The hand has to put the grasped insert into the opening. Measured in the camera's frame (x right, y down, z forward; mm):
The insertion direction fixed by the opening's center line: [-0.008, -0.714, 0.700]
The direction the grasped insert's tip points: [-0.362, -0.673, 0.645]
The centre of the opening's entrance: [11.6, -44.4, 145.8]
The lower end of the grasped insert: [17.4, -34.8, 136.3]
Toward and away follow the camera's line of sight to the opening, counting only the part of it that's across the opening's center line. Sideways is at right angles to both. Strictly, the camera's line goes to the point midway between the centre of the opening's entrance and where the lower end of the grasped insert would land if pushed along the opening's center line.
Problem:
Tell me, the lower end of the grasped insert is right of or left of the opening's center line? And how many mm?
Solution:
6 mm right
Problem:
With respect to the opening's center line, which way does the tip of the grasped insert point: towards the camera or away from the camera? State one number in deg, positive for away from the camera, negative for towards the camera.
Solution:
-5.1
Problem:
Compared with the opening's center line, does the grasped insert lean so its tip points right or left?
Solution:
Left
